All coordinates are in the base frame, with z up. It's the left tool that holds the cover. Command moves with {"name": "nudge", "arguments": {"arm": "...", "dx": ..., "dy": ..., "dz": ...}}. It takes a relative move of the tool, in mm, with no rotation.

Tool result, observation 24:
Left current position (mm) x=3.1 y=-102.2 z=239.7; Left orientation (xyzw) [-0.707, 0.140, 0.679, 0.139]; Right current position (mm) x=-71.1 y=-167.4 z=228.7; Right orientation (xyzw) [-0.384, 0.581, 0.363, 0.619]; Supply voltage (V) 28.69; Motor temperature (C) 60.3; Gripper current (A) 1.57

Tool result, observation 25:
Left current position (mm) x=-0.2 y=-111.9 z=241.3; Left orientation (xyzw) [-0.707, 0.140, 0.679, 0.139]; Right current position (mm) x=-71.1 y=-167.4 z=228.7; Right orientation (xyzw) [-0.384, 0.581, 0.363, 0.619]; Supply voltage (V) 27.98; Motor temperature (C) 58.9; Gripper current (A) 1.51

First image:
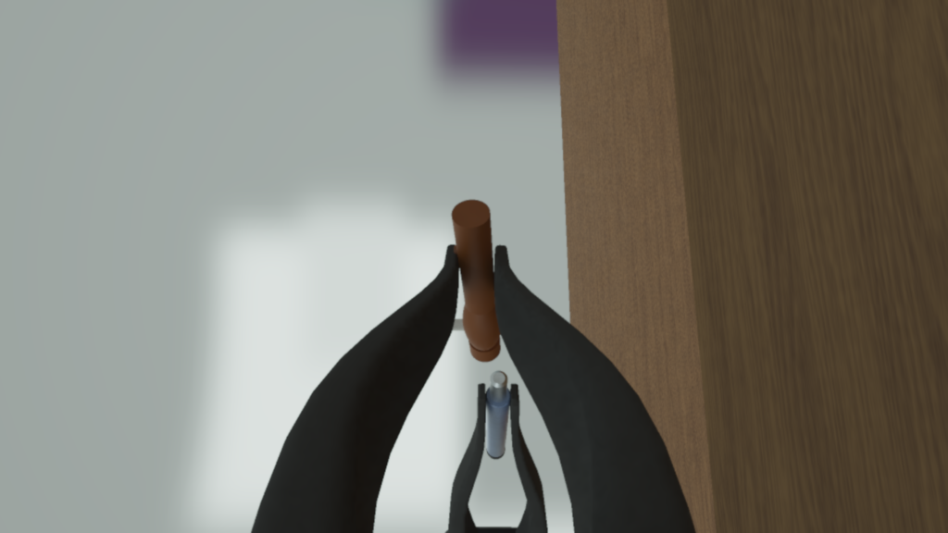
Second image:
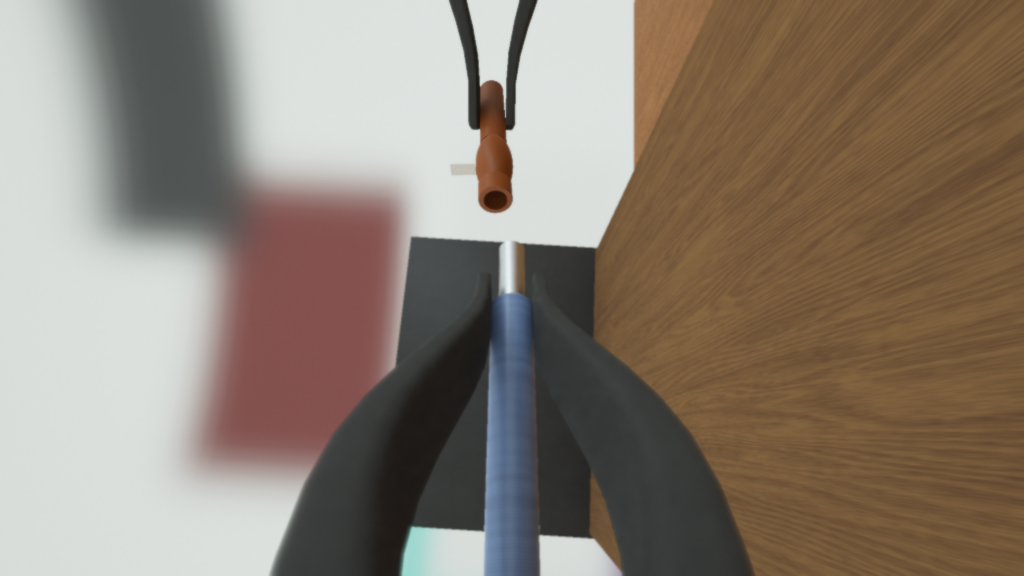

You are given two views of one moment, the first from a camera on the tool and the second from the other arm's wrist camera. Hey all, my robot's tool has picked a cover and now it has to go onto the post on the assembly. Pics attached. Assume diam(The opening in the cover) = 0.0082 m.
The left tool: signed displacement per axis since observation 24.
x=-3.3 y=-9.7 z=1.6
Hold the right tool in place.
{"name": "nudge", "arguments": {"arm": "right", "dx": 0.0, "dy": 0.0, "dz": 0.0}}
